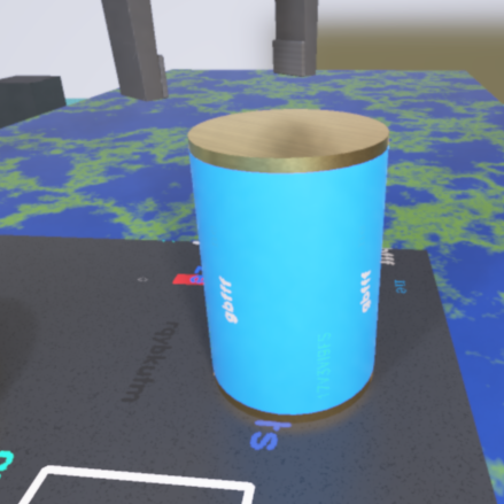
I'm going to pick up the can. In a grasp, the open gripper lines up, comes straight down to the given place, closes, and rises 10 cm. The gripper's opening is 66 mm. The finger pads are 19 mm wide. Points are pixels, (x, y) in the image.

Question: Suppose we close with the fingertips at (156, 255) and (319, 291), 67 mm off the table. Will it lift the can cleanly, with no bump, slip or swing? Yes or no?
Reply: No
